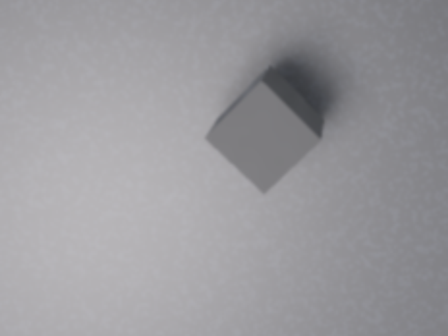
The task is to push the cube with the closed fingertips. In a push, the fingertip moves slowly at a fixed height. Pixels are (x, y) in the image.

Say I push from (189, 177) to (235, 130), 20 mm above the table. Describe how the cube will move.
It slides, and turns clockwise by about 45° (seen from above).
